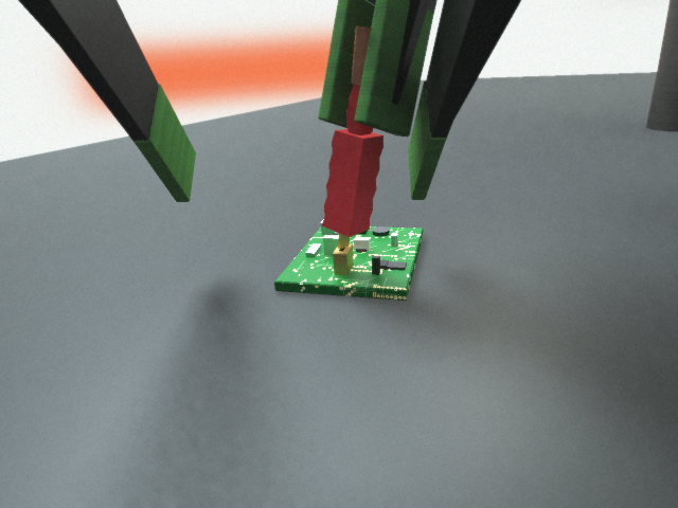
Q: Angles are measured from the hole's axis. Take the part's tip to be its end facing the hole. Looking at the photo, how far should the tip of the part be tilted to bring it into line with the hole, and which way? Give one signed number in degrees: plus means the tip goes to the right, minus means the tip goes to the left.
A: 11°

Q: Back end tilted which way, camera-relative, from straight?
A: Toward the camera.

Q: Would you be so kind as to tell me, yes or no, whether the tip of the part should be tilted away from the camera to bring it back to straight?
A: No
